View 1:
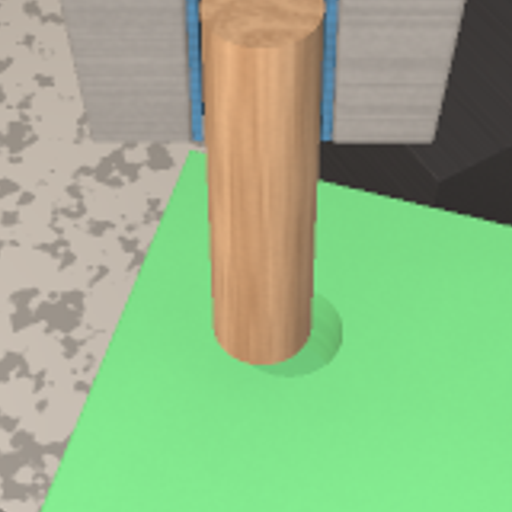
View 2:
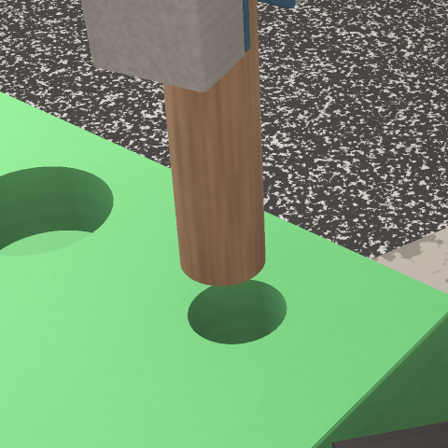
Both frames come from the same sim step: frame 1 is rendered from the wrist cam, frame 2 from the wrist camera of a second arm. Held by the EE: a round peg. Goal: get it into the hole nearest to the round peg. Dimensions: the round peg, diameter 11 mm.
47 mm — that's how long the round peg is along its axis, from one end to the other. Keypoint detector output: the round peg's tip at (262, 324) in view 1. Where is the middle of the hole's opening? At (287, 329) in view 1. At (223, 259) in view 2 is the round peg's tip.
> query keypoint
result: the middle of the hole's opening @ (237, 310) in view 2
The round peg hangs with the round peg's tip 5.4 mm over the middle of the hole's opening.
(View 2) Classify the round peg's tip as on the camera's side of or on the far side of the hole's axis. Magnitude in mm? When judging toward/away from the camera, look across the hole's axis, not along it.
4.2 mm to the far side

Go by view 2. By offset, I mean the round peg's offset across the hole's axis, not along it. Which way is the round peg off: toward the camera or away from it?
Away from the camera, 4.2 mm.

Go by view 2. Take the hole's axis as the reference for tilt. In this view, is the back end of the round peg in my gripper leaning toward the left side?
No
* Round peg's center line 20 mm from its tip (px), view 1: (262, 208)
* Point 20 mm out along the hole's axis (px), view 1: (296, 223)
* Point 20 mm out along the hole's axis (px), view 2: (222, 186)
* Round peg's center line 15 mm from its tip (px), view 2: (217, 163)
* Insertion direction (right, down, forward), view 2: [-0.05, 0.77, 0.63]
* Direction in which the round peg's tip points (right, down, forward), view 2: [-0.09, 0.78, 0.62]
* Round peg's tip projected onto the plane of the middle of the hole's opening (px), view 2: (227, 291)
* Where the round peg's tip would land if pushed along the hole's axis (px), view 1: (260, 351)

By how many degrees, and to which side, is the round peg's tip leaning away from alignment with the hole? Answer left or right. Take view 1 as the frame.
2 degrees, right

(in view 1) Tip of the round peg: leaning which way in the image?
Right
